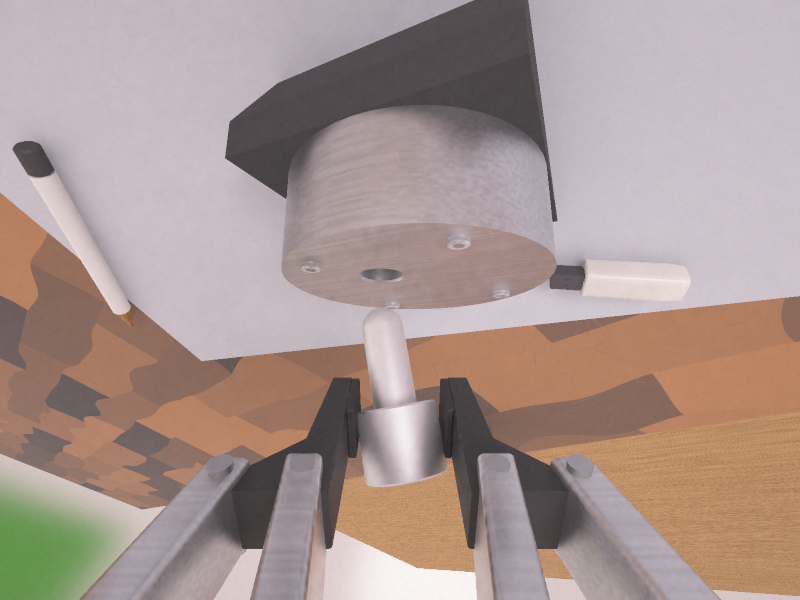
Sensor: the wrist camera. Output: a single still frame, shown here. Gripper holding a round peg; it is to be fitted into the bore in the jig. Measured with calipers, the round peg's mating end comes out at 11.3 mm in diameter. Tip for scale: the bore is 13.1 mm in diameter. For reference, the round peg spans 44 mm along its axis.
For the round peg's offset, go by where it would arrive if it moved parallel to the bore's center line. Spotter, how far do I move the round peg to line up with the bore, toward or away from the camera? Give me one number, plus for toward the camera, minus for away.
-7.2 mm

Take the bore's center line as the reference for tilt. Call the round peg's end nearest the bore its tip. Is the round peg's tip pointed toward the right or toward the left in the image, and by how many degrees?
Toward the left, 10°

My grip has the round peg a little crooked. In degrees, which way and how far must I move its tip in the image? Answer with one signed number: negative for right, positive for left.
-10°

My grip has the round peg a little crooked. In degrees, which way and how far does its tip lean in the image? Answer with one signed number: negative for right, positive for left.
10°
